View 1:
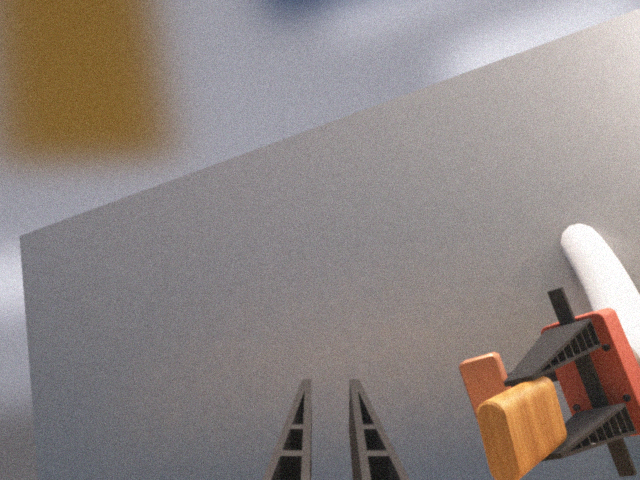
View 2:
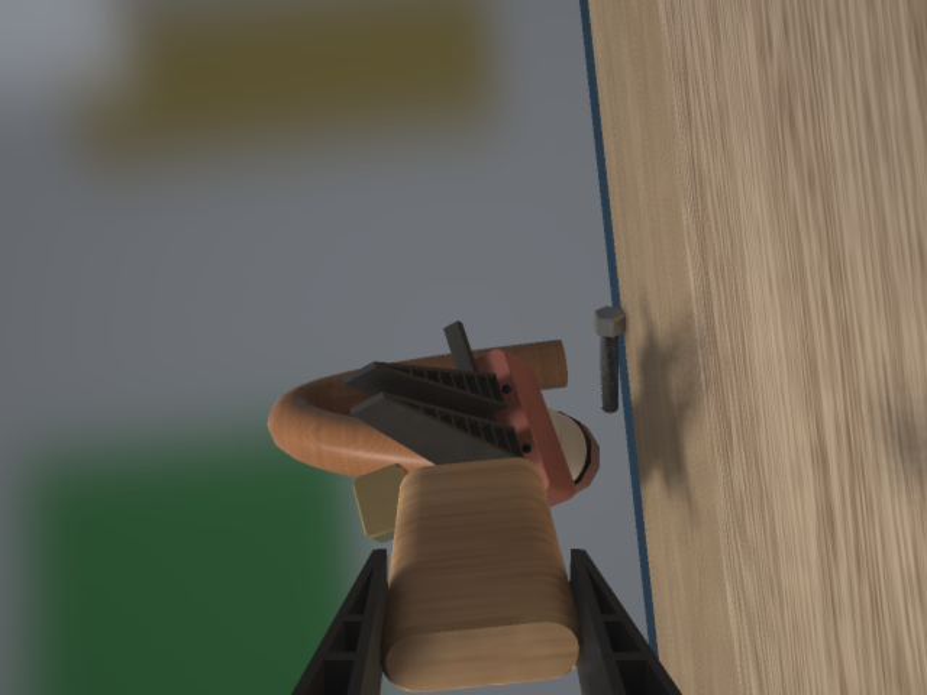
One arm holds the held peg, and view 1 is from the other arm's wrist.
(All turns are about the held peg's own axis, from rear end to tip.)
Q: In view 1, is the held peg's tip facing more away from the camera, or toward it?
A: Toward
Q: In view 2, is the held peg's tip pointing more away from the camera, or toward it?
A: Away
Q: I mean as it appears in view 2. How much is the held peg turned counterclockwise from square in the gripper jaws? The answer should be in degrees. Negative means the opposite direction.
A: 6
